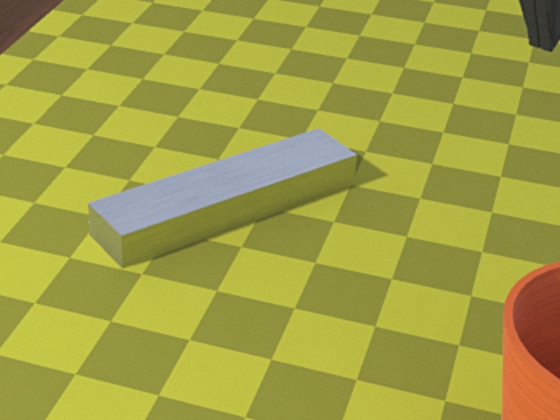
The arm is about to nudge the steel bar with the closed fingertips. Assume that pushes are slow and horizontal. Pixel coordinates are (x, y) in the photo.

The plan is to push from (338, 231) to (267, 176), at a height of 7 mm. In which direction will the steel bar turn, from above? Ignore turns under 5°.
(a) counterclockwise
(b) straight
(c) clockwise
a
